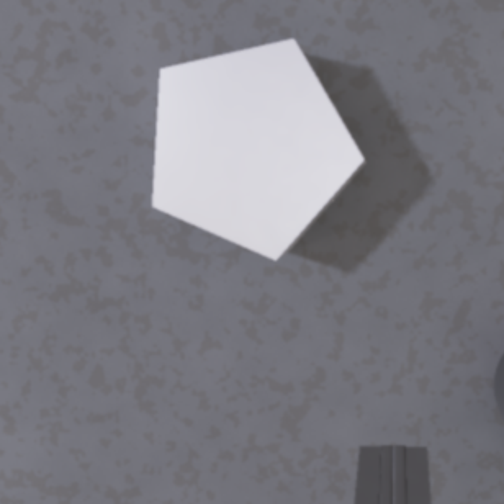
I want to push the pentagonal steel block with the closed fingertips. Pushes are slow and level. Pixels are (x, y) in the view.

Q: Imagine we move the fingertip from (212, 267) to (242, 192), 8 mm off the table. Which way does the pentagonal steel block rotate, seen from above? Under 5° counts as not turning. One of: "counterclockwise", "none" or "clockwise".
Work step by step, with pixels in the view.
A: In the view, it goes mostly up.
The center of mass is at (256, 149). Projected to the push's height, it's at (260, 150).
The push's line passes through the center of mass.
Pushing up, through the center of mass, slides it with almost no turn.
Answer: none
